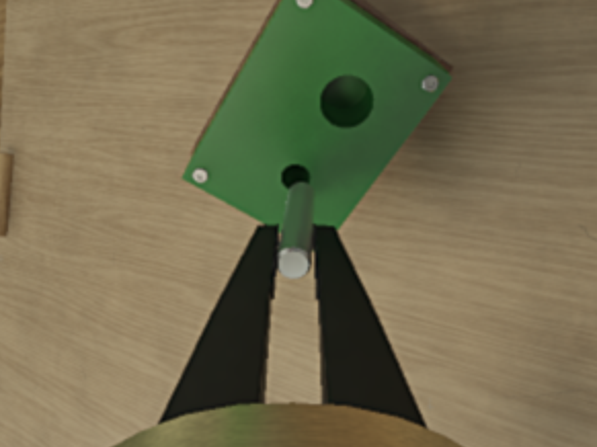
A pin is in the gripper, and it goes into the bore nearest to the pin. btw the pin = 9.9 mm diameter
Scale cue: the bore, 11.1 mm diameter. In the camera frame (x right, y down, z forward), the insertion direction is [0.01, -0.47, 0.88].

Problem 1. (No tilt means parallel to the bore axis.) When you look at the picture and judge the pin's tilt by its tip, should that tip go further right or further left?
The tip should go further left.
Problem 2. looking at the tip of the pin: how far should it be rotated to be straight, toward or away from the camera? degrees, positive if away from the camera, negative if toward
-4°
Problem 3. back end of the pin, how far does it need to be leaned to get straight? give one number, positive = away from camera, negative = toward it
+4°
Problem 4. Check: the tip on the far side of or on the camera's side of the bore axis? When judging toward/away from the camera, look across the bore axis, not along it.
Far side
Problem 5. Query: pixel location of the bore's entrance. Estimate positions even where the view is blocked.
(295, 177)
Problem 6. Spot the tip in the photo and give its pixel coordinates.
(301, 194)
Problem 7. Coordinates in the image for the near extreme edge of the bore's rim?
(295, 163)
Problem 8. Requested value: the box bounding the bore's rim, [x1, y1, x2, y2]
[280, 163, 310, 191]
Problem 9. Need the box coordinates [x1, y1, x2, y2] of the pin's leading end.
[290, 184, 313, 205]
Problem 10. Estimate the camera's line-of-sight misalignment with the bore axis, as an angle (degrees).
23
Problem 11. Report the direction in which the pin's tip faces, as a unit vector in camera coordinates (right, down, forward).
[0.04, -0.41, 0.91]
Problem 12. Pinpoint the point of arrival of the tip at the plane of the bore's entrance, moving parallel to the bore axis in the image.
(301, 185)
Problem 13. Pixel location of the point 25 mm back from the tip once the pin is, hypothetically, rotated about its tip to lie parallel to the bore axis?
(301, 227)
